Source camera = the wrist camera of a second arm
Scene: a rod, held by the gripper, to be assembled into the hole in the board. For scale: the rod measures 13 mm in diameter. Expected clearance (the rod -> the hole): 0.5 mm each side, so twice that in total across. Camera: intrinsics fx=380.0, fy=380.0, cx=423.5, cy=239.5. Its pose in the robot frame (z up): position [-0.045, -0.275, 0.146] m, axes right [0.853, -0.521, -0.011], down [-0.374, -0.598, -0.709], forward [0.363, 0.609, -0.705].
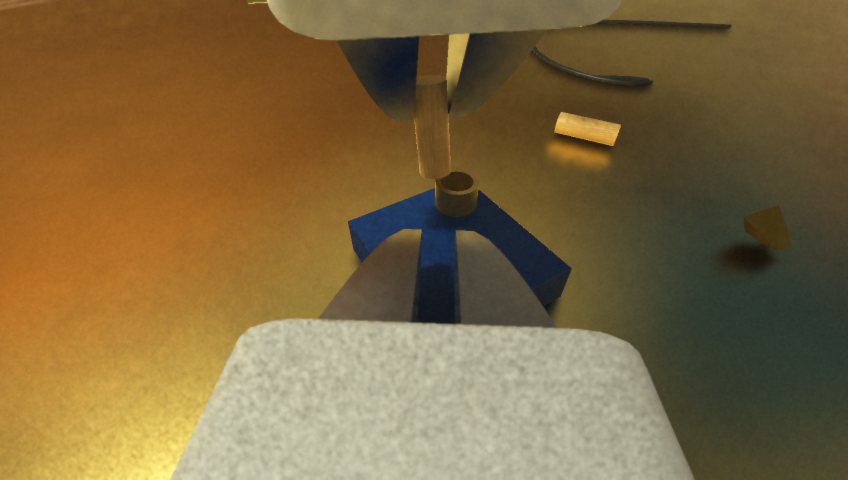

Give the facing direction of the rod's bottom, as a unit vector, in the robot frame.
[-0.01, -0.16, -0.99]
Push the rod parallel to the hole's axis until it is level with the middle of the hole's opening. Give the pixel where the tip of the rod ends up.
(435, 181)
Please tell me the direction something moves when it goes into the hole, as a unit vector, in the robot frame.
[0.00, 0.00, -1.00]
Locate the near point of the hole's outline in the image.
(457, 191)
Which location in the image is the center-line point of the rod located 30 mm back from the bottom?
(429, 97)
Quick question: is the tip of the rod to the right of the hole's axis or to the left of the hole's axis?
left
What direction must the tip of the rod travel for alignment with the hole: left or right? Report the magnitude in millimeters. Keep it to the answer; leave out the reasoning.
right, 9.3 mm
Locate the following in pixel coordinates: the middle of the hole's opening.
(457, 181)
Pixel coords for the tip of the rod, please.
(435, 171)
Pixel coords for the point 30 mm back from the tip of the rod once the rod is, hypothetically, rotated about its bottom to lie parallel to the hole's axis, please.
(436, 101)
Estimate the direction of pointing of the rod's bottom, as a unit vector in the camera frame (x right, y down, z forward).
[0.08, 0.80, 0.60]
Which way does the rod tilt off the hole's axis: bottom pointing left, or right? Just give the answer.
right
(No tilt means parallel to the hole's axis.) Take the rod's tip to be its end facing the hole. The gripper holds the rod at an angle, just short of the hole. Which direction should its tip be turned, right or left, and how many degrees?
Left, 5 degrees
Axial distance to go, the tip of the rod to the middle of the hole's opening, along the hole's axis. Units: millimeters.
5.1 mm
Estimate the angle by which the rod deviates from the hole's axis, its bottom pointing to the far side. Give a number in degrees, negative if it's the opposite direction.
-8
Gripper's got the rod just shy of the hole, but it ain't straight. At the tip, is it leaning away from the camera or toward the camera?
Toward
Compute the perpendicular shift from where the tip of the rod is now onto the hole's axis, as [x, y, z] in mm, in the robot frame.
[8.0, -4.7, 0.0]
